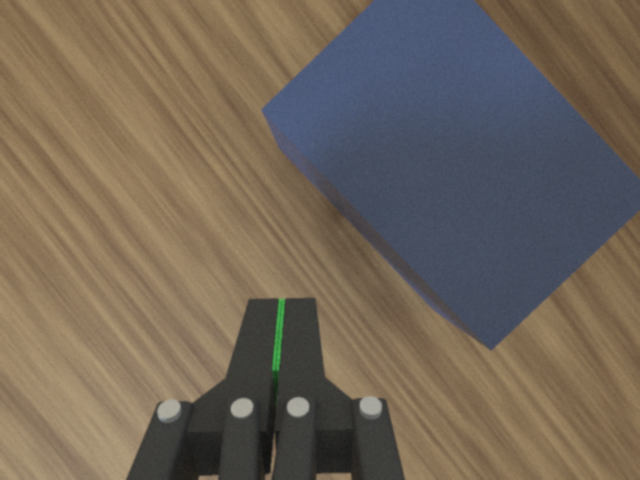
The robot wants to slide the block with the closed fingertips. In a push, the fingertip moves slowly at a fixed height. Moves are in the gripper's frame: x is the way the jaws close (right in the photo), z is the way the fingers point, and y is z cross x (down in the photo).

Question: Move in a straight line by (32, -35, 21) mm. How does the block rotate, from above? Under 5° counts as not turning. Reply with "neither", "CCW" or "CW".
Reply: CW
